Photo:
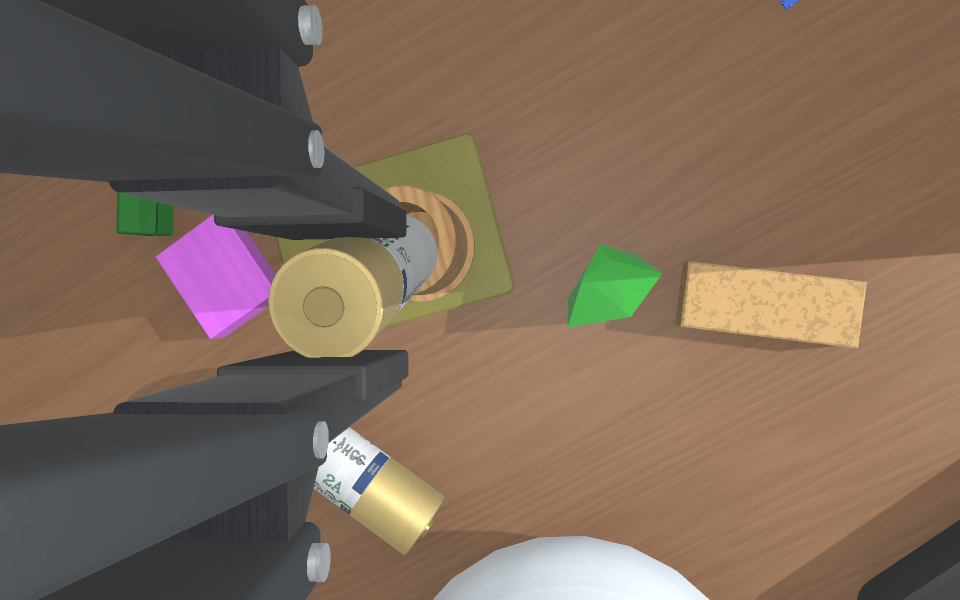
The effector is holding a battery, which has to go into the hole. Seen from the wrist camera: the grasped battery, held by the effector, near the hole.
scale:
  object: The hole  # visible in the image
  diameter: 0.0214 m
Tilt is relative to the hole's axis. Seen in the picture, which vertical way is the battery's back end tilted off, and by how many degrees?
Down, 11°

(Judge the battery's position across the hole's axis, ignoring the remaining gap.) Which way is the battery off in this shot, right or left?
It's off to the right.

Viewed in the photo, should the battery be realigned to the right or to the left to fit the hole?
Left

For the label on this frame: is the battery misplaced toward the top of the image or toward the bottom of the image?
Bottom

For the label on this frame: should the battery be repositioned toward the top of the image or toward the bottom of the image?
Top

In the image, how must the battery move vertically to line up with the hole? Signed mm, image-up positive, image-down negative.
+4 mm
